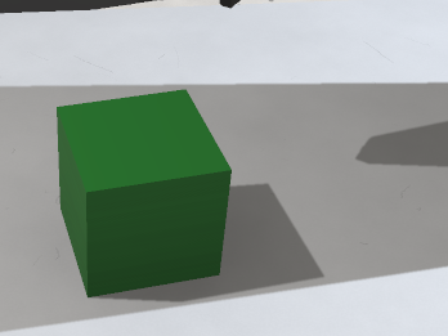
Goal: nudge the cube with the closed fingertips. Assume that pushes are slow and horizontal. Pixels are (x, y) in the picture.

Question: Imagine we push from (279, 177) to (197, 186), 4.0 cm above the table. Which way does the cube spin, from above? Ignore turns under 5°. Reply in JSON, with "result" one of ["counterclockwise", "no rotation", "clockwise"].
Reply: {"result": "clockwise"}
